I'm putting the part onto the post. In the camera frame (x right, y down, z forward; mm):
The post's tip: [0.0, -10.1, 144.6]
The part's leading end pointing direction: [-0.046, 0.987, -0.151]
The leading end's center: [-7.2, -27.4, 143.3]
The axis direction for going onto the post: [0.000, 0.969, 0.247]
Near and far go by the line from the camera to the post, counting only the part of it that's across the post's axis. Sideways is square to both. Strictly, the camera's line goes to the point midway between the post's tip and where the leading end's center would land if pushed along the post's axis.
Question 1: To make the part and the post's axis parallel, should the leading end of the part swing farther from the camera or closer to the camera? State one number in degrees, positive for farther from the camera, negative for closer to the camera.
23
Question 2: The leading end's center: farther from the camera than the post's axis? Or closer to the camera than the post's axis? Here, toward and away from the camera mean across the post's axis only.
farther
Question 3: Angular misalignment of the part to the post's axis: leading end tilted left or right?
left
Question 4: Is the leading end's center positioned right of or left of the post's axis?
left
